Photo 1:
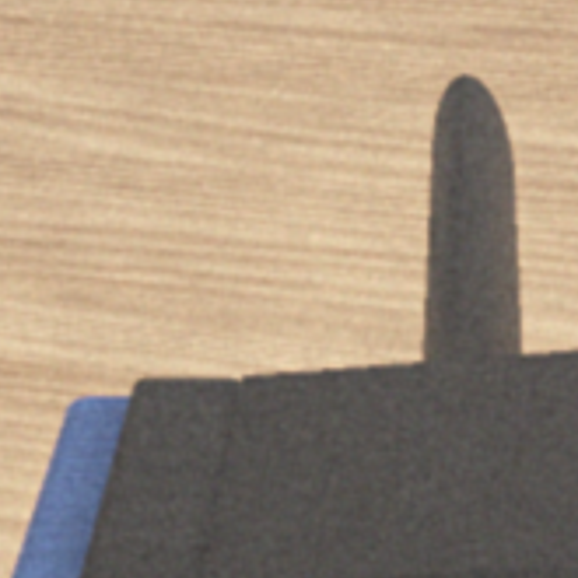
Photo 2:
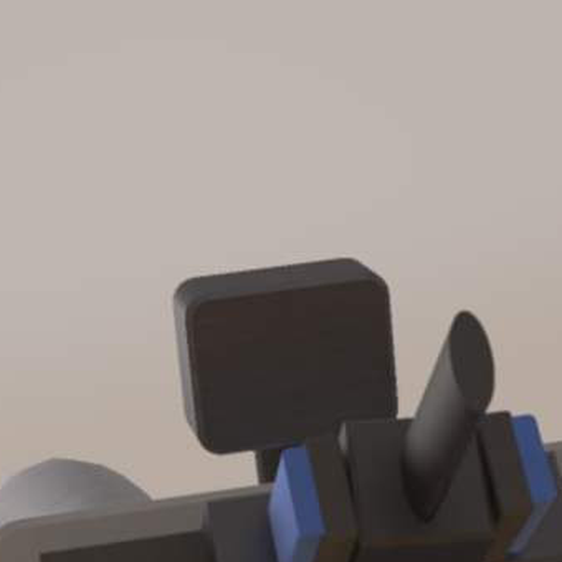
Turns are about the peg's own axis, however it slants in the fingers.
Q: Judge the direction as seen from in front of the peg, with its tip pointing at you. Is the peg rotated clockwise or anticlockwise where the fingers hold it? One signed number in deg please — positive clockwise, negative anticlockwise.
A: 5

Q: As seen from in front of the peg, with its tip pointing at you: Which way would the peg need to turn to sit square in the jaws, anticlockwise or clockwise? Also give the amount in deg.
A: Anticlockwise, 5°

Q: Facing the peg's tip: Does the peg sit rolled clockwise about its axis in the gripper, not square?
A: Yes

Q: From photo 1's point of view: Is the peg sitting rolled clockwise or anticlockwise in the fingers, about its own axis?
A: Anticlockwise
